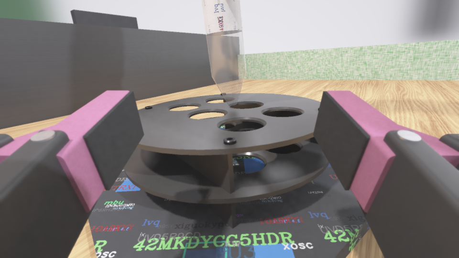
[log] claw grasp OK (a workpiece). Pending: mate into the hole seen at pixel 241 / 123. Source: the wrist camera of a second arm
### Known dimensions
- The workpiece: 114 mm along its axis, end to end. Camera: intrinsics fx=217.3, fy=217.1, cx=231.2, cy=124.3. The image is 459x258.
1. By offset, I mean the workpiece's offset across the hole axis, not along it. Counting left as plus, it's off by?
6 mm
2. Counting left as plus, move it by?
-6 mm
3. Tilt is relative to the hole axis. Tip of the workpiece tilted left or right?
Right
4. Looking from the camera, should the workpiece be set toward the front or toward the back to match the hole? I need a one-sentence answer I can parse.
It should be set toward the front.
